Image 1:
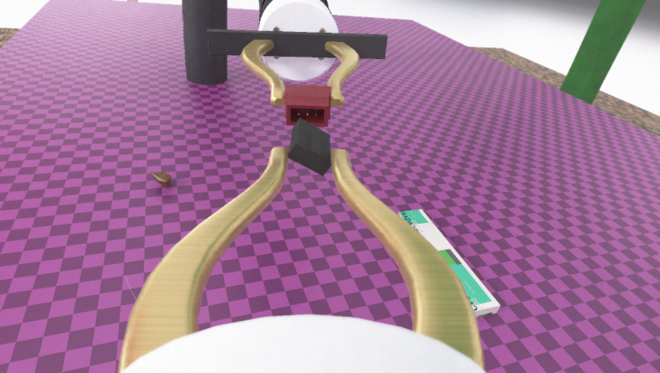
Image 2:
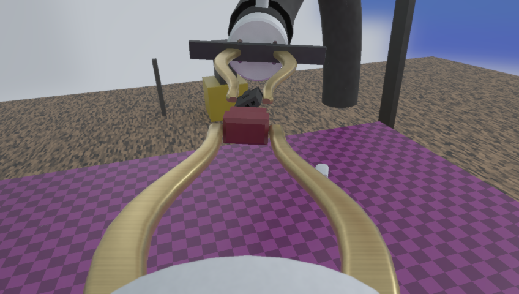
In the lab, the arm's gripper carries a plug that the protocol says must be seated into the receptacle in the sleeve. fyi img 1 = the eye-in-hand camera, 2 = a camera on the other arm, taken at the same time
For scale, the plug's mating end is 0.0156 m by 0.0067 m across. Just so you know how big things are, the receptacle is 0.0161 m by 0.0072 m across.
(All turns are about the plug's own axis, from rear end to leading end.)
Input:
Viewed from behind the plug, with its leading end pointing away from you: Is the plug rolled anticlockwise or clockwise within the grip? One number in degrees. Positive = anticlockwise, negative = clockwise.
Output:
-31
